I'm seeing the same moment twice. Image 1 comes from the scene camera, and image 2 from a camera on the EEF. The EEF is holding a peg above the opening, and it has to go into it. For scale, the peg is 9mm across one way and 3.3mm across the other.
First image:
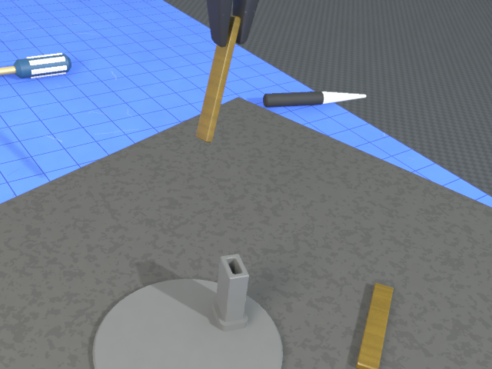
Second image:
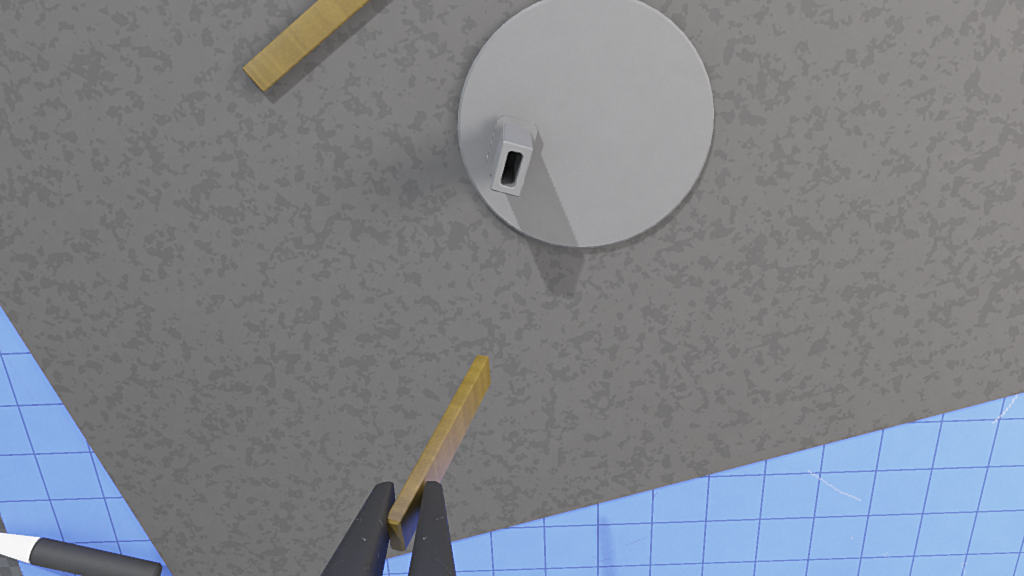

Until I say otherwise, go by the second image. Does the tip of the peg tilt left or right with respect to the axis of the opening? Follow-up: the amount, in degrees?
Right, 17°

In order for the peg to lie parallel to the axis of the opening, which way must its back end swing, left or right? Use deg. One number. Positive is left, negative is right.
-17

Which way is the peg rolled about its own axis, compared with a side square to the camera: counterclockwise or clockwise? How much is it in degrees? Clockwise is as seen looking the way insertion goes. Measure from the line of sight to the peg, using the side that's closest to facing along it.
Counterclockwise, 25°

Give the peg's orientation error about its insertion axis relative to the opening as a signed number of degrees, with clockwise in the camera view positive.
-16°

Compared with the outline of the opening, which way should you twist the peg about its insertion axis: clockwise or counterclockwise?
Twist it clockwise.

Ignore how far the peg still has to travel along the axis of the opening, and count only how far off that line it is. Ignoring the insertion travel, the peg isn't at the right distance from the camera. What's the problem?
It's too far from the camera.

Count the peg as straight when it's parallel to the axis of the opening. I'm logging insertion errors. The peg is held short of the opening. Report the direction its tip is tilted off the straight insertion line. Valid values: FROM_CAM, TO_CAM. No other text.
TO_CAM

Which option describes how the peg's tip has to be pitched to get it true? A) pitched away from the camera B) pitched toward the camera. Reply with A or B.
A
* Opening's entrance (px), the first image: [234, 265]
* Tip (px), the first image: [203, 139]
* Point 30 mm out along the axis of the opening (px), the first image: [241, 206]
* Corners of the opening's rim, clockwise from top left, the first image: [226, 258], [235, 257], [242, 272], [233, 274]
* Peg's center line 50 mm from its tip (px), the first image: [230, 23]
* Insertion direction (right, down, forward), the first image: [-0.10, 0.83, 0.55]
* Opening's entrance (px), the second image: [511, 169]
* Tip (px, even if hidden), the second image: [484, 368]
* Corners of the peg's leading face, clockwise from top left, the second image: [479, 355], [487, 356], [489, 381], [481, 379]
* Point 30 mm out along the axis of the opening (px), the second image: [511, 201]
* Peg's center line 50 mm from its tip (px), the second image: [400, 524]
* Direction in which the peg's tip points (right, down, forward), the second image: [0.30, -0.54, 0.79]
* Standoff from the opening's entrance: 3.6 cm
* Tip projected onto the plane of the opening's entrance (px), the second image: [488, 307]
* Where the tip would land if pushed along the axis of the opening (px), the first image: [198, 208]

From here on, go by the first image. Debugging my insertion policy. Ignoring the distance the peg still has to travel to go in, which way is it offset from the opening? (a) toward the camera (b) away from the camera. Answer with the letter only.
b

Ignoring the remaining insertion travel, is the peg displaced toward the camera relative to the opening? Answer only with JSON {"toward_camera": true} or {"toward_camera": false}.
{"toward_camera": false}

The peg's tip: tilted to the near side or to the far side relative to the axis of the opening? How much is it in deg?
Near side, 19°
